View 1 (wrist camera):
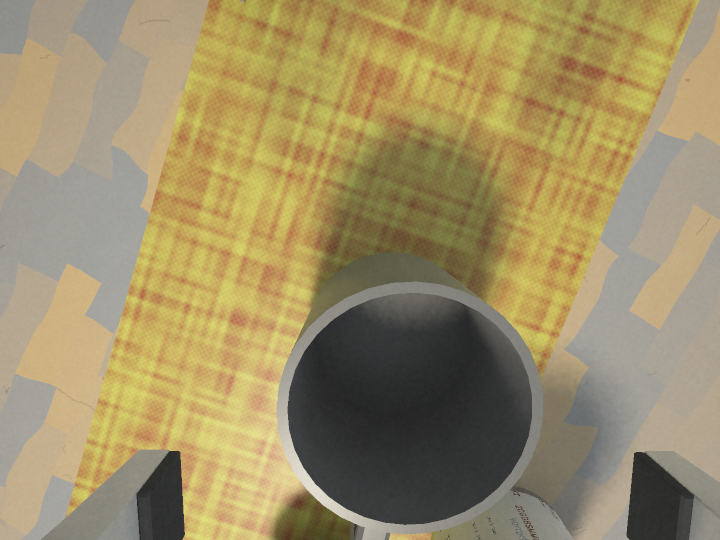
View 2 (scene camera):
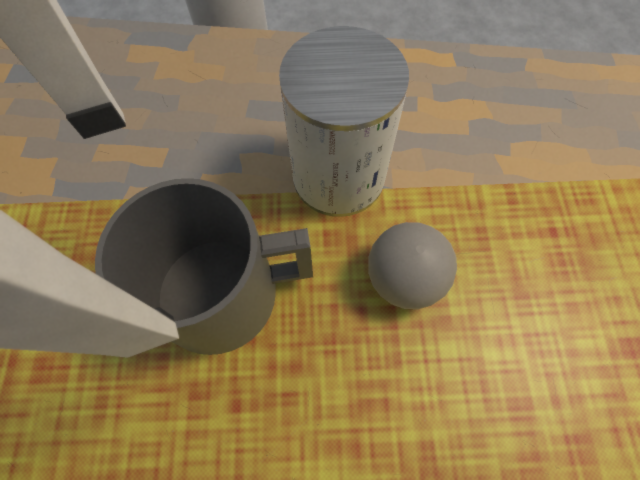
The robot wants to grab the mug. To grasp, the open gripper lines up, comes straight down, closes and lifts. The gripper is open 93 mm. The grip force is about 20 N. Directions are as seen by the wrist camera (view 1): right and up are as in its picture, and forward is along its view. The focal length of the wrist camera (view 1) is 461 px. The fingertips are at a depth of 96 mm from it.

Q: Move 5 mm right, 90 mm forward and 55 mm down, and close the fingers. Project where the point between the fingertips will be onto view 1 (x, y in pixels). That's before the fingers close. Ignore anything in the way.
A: [397, 521]

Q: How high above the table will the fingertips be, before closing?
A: 58 mm

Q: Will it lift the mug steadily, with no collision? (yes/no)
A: yes

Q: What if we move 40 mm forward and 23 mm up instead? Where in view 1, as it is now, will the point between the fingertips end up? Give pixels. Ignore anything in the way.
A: [392, 350]
